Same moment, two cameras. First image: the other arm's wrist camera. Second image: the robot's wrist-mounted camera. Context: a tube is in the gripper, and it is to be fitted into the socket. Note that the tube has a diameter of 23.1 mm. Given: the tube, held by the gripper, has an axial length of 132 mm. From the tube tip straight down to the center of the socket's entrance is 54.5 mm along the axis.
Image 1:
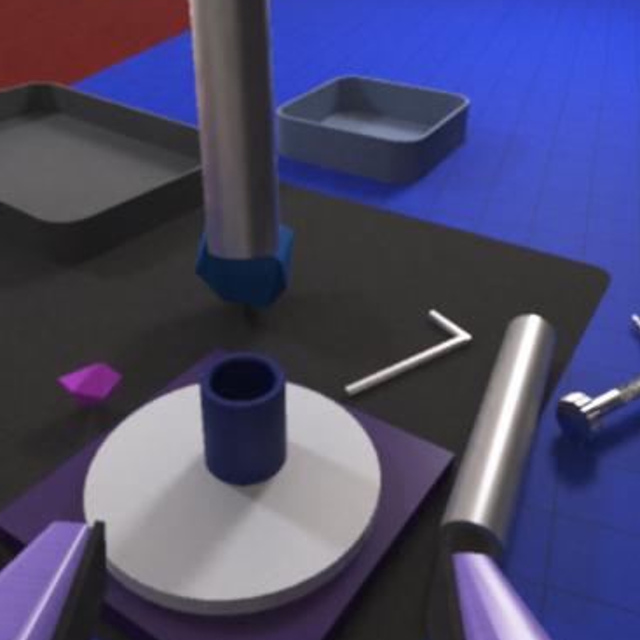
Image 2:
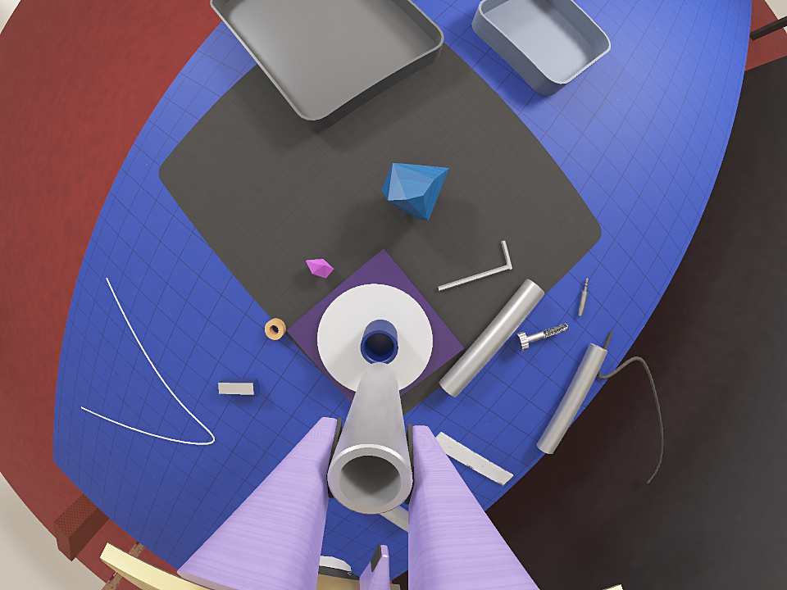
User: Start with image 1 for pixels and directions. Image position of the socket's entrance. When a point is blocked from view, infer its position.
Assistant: (242,378)
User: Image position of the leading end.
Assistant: (244,247)
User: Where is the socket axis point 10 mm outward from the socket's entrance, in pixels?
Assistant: (241,355)
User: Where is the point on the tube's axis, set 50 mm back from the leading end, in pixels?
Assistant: (235,88)
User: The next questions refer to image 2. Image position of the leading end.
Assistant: (379,379)
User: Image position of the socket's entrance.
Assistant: (379,348)
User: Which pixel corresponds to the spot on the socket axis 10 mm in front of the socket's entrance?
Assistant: (378,352)
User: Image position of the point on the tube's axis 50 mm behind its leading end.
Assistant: (377,400)
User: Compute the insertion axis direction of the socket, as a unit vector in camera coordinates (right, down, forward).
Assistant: [-0.02, -0.16, 0.99]
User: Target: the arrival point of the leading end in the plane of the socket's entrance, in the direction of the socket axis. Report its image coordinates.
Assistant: (381,352)
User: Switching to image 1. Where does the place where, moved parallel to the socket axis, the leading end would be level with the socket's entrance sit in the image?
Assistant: (249,383)
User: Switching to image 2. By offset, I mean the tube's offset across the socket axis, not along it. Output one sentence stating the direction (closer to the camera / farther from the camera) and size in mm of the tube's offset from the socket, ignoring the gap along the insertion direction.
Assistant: The tube is 3.4 mm farther from the camera.
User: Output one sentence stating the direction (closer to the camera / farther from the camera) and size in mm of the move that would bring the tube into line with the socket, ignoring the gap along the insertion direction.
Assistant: Move it 3.4 mm closer to the camera.
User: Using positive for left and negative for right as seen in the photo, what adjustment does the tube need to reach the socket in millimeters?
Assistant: +2.1 mm
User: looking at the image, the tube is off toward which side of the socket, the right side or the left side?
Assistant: the right side
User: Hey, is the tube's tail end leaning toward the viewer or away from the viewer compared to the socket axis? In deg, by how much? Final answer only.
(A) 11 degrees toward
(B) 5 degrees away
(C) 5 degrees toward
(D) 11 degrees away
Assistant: A
